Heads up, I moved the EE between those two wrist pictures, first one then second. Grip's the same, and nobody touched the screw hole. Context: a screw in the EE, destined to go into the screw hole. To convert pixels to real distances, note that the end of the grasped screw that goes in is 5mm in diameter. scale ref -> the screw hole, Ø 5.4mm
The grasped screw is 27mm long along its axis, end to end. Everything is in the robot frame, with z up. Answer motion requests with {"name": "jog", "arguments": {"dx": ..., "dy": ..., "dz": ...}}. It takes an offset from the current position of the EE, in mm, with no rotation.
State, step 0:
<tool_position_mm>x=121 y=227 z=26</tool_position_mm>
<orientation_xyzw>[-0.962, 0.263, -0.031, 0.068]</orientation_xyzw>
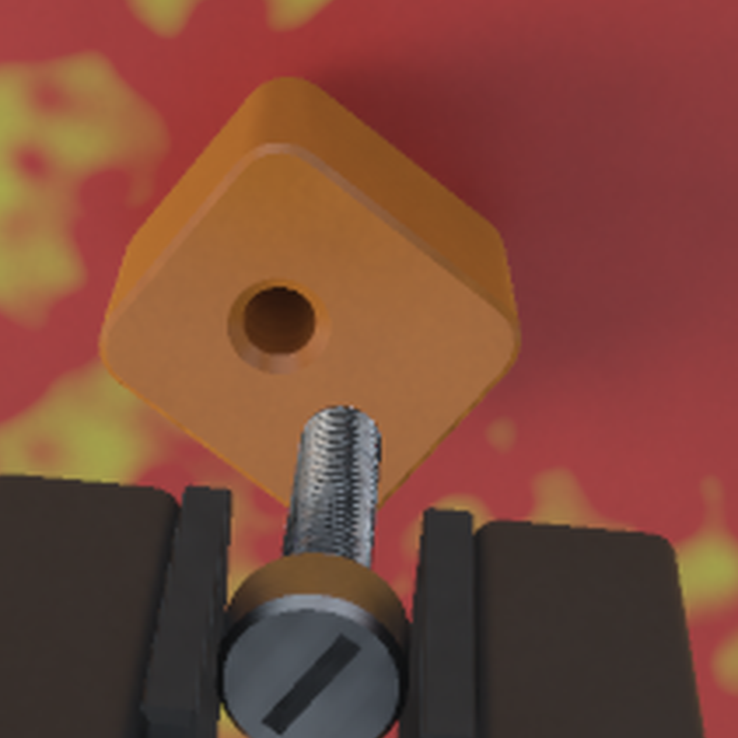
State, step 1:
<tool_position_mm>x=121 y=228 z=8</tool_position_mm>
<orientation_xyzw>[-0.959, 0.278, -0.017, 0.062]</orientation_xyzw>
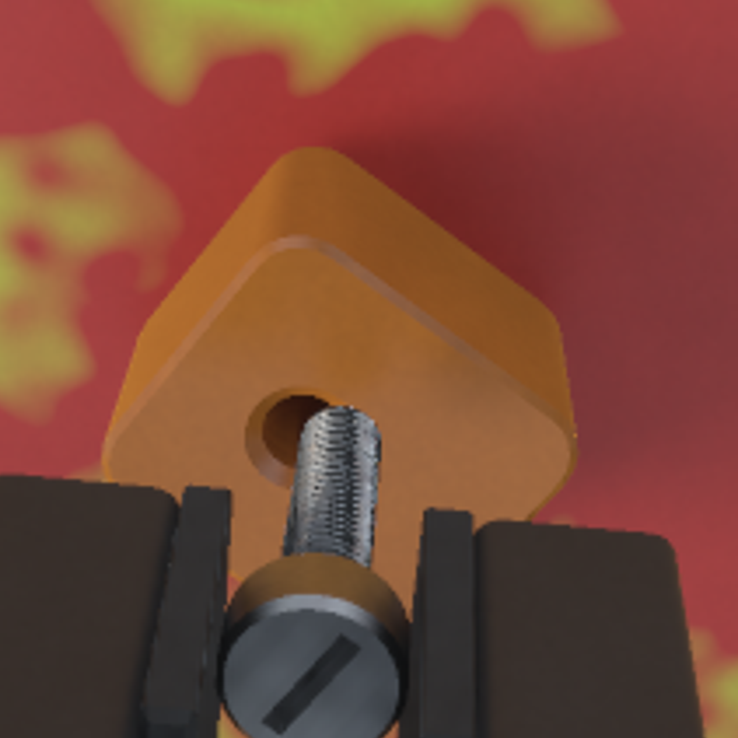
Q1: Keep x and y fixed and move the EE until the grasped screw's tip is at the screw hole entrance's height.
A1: {"name": "jog", "arguments": {"dx": 0, "dy": 0, "dz": -6}}

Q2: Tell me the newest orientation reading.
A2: [-0.959, 0.278, -0.017, 0.062]

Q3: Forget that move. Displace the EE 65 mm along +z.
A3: {"name": "jog", "arguments": {"dx": 0, "dy": 0, "dz": 65}}

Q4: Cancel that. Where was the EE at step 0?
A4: x=121 y=227 z=26
